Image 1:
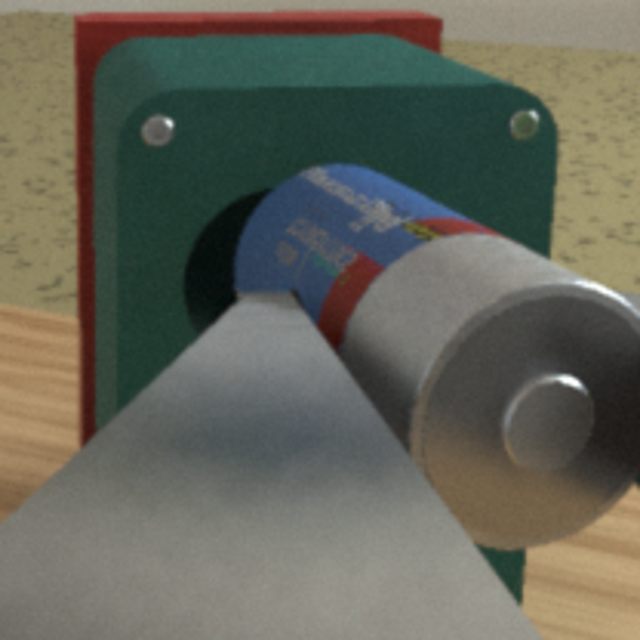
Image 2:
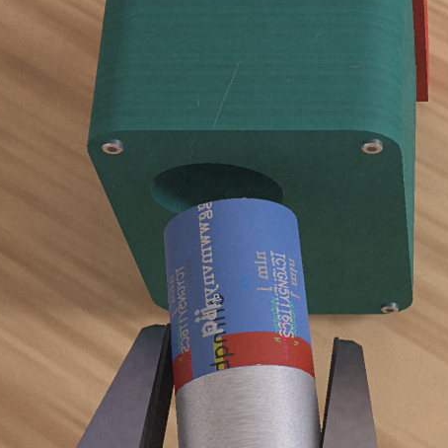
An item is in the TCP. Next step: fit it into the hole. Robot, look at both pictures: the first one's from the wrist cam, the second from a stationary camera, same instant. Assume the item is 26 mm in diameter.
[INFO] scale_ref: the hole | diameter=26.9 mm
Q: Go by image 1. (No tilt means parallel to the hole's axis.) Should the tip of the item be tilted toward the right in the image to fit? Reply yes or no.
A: yes
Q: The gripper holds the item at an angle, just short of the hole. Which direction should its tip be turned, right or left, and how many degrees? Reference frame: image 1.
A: Right, 9 degrees
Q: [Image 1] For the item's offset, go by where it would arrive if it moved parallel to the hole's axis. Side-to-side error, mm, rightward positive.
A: 4.3 mm
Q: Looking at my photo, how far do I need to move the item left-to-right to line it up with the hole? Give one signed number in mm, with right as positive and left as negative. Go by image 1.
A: -4.3 mm
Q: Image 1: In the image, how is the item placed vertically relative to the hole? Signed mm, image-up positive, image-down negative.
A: +5.8 mm
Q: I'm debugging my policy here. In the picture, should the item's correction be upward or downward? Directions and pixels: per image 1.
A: Downward
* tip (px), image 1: x=330, y=263
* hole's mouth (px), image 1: x=280, y=283
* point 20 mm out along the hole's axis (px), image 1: x=312, y=333
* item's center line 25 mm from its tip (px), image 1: x=418, y=327
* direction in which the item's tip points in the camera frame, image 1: [-0.24, -0.23, 0.94]
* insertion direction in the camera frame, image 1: [-0.09, -0.23, 0.97]
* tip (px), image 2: x=230, y=227
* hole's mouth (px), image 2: x=216, y=193
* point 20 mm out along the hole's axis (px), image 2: x=209, y=285
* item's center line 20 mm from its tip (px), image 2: x=239, y=322
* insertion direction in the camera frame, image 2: [0.01, -0.86, 0.50]
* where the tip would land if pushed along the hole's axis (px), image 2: x=234, y=180
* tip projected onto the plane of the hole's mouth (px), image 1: x=312, y=241
